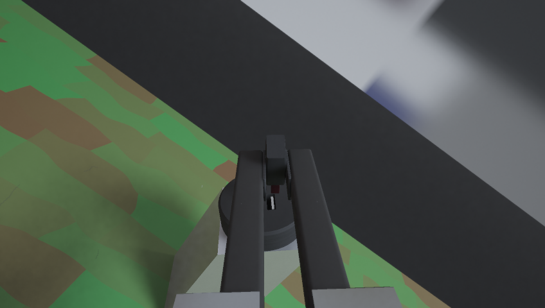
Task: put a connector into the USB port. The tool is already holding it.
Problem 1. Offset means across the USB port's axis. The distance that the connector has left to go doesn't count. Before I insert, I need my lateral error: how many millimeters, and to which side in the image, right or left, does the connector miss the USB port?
2 mm, right

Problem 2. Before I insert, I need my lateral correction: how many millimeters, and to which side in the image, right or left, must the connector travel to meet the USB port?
2 mm, left

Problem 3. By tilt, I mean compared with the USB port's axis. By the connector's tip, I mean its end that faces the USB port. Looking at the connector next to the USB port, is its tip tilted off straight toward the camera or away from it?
Its tip is tilted off away from the camera.

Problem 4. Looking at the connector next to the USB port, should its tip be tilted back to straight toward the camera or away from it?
Its tip should be tilted back toward the camera.
